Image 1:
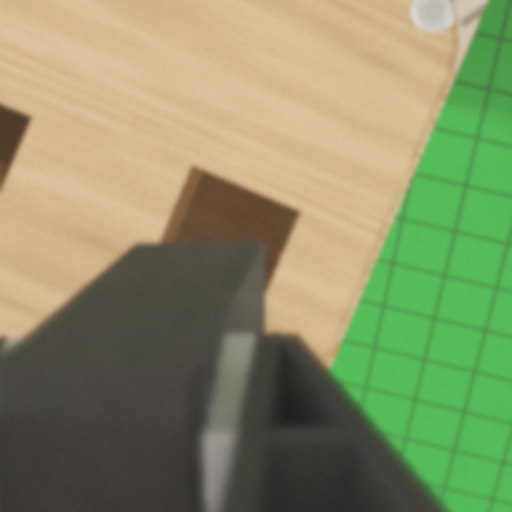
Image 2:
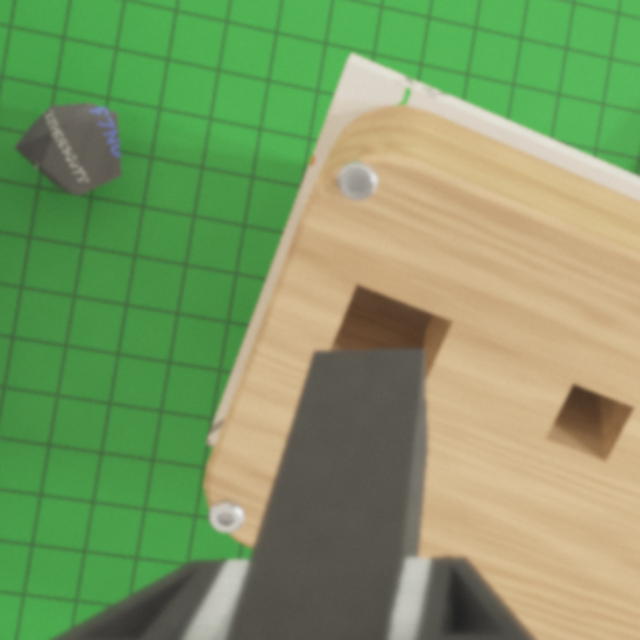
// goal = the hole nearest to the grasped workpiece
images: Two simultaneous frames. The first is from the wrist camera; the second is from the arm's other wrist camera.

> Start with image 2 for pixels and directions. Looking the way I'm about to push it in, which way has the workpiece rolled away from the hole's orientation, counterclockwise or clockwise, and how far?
Counterclockwise, 24°.

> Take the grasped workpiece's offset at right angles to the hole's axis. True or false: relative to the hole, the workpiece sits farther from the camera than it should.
False
